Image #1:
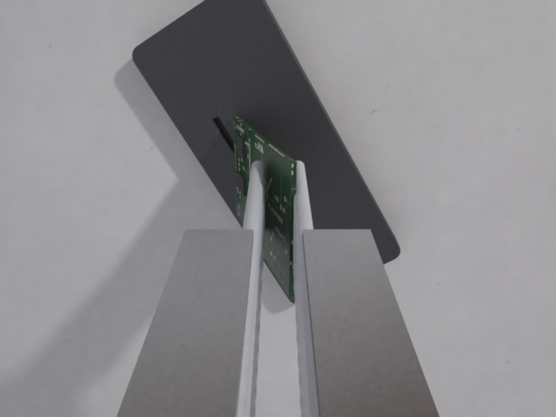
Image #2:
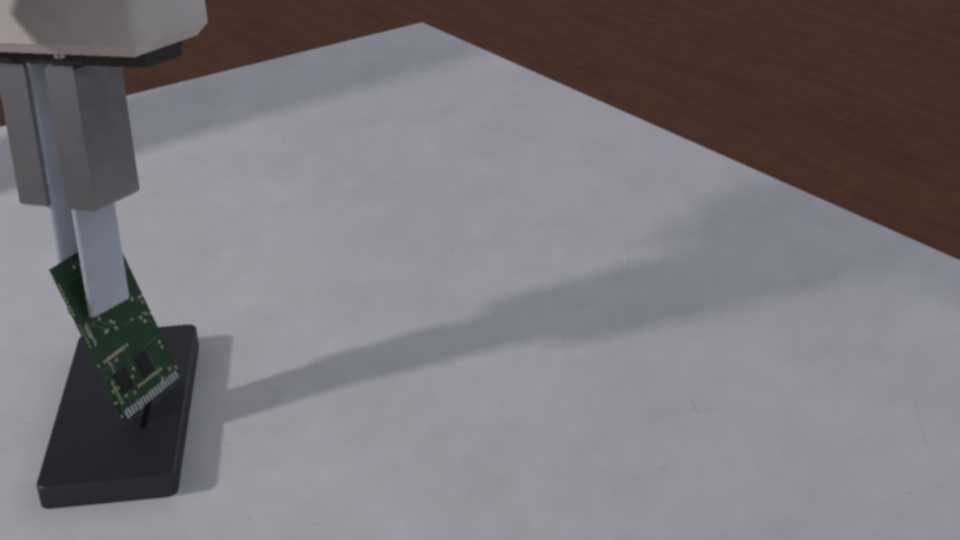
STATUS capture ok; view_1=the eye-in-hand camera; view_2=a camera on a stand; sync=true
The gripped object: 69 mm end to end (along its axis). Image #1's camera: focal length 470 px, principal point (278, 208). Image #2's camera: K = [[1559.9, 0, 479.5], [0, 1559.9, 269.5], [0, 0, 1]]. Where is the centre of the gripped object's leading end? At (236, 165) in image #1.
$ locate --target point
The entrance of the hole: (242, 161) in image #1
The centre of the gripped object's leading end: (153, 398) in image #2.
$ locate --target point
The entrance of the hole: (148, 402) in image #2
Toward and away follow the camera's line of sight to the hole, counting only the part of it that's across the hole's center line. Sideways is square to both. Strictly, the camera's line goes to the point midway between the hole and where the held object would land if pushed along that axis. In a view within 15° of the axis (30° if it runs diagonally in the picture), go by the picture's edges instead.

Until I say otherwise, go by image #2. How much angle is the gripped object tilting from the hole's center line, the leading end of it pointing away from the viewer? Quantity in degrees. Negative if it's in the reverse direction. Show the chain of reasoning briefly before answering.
If it were straight, the gripped object would be seen about 60° from end-on
It's seen about 75° from end-on
Its tail end leans 75 - 60 = 15° away from the viewer, so its leading end points toward the viewer
Answer: -15
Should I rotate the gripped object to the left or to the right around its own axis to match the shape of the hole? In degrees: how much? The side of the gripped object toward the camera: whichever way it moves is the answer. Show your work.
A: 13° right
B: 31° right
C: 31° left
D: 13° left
Across its leading end, its midline runs from (124, 421) to (180, 376)
Matched to the hole, that would run from (146, 415) to (160, 383)
So it's rolled about 31° to the left
Answer: B
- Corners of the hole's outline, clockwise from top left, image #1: (212, 119), (217, 116), (270, 200), (264, 204)
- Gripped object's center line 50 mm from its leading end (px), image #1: (272, 208)
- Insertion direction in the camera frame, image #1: [0.06, -0.34, 0.94]
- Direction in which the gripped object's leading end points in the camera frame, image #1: [-0.29, -0.34, 0.89]
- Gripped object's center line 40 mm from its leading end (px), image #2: (112, 313)
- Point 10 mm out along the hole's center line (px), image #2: (144, 382)
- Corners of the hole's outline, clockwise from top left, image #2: (149, 379), (155, 378), (146, 427), (139, 428)
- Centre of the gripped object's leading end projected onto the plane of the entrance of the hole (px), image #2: (153, 402)
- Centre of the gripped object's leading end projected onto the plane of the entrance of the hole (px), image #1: (237, 164)
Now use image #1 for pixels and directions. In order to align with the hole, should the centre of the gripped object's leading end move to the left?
No
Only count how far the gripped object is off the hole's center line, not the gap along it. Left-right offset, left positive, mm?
1.1 mm
